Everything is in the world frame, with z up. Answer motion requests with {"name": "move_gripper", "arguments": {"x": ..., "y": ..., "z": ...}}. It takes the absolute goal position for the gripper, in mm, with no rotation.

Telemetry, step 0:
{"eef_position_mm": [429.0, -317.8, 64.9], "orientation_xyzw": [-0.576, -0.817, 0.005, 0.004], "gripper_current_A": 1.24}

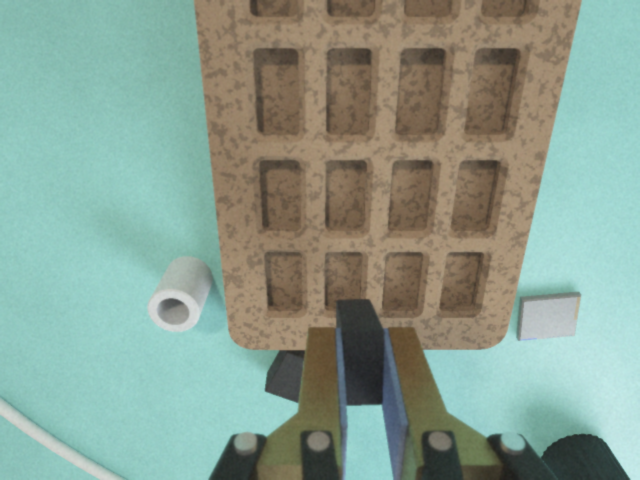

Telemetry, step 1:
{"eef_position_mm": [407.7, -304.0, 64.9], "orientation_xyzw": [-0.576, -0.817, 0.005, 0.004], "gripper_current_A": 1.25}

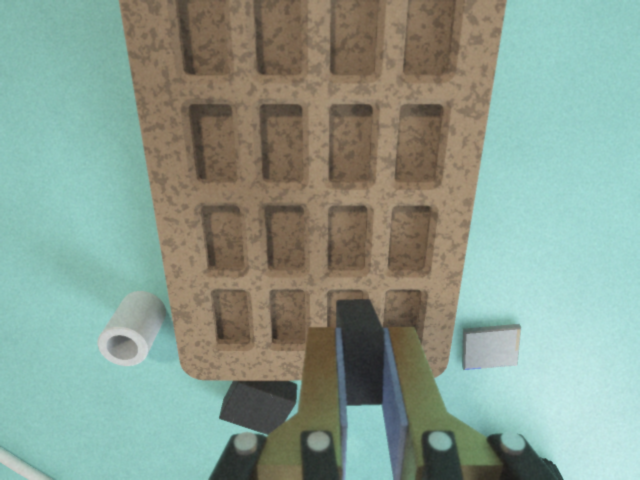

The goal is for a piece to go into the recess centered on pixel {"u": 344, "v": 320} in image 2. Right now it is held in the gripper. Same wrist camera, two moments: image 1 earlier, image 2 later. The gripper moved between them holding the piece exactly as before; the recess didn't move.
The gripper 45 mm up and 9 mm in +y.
{"name": "move_gripper", "arguments": {"x": 407.7, "y": -295.0, "z": 109.9}}

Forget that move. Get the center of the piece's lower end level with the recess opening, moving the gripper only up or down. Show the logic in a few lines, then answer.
Now at [407.7, -304.0, 64.9]
Move by [0.0, 0.0, -15.0]
x: 407.7 + 0.0 = 407.7
y: -304.0 + 0.0 = -304.0
z: 64.9 - 15.0 = 49.9
Answer: {"name": "move_gripper", "arguments": {"x": 407.7, "y": -304.0, "z": 49.9}}

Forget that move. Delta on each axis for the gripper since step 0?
[-21.3, 13.8, 0.0]

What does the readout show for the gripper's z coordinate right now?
64.9
